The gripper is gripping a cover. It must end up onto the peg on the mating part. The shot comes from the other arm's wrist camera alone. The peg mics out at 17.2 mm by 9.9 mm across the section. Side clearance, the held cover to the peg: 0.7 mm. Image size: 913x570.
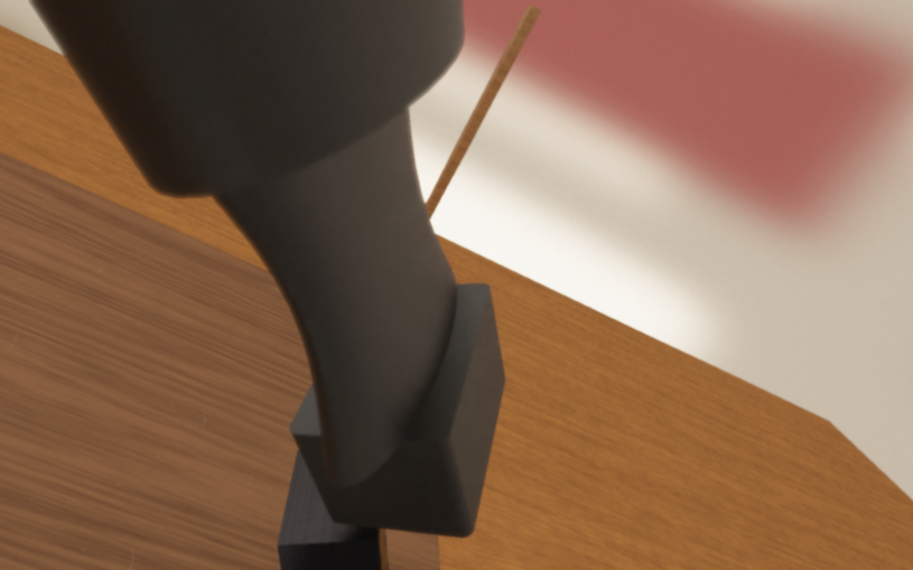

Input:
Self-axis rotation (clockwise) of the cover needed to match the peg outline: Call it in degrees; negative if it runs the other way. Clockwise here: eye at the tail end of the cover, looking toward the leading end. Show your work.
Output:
Across its leading end, its midline runs from [362, 440] to [492, 448]
Matched to the peg, that would run from [359, 457] to [491, 430]
So it's rolled about 20° clockwise
Answer: -20
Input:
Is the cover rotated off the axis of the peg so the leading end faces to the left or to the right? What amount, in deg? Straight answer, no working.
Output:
11° right
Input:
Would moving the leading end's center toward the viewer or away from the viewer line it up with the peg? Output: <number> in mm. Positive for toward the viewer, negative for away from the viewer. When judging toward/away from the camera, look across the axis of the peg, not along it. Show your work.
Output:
Leading end at [424, 444], peg at [333, 489]
Gap along the axis ≈ 5.1 mm
Pushed straight on, it lands at [426, 485]
Its miss has a component of 3.9 px toward the viewer
Scale that way ≈ 5.46 px/mm
Offset = 3.9 / 5.46 = 0.7 mm
Answer: -0.7
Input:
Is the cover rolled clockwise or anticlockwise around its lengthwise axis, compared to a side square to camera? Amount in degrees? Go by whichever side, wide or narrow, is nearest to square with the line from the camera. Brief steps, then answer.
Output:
Across its leading end, its midline runs from [362, 440] to [492, 448]
Square to the camera, that would run from [359, 463] to [490, 425]
So it's rolled about 26° clockwise
Answer: 26° clockwise
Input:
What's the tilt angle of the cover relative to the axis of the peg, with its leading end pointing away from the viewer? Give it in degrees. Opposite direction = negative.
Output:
15
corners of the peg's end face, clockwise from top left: [297, 449], [378, 444], [379, 539], [276, 545]
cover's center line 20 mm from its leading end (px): [379, 288]
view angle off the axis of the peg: 55°
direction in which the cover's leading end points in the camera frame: [0.24, 0.78, 0.58]
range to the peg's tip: 7.1 cm
